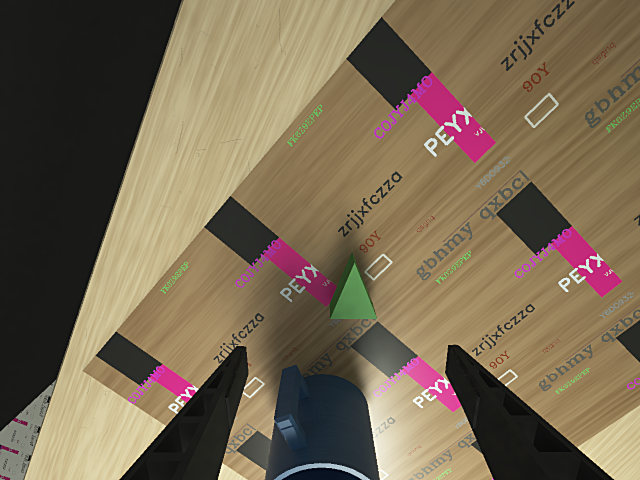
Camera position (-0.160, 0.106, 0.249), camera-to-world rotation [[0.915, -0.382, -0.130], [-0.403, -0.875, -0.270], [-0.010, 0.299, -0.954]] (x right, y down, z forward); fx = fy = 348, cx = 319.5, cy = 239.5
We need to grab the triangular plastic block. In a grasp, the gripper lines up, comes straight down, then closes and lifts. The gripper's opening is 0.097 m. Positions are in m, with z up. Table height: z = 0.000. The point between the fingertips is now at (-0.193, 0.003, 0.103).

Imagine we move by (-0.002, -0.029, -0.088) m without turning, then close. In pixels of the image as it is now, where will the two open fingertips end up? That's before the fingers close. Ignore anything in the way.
(287, 318) and (416, 317)

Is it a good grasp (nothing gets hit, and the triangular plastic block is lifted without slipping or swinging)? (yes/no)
yes
